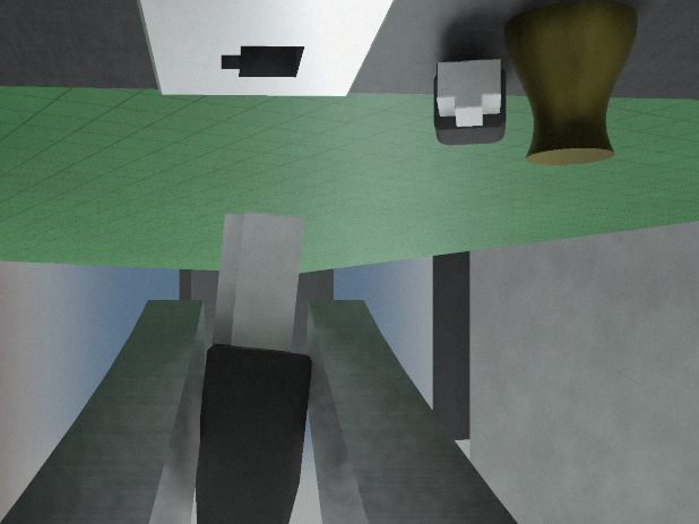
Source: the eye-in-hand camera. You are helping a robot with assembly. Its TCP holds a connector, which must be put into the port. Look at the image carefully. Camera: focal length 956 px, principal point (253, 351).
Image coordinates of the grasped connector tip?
(273, 220)
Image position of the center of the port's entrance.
(270, 62)
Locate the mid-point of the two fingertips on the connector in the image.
(255, 346)
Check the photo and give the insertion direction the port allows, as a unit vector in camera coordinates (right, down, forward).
[0.00, -1.00, 0.00]
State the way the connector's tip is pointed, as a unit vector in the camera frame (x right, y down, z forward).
[0.10, -0.99, -0.02]
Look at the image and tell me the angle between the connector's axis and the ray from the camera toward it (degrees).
83°
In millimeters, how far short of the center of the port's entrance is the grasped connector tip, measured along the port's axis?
19.5 mm
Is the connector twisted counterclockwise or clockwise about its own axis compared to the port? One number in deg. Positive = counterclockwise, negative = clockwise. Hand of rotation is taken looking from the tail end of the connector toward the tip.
2
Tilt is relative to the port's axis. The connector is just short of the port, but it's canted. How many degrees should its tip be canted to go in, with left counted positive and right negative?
+6°
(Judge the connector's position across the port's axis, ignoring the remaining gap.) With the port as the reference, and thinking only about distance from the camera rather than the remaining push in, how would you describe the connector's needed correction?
Further from the camera
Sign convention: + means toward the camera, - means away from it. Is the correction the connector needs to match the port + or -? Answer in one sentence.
The correction is -.
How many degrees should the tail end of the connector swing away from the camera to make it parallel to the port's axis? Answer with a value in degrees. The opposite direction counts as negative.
-1
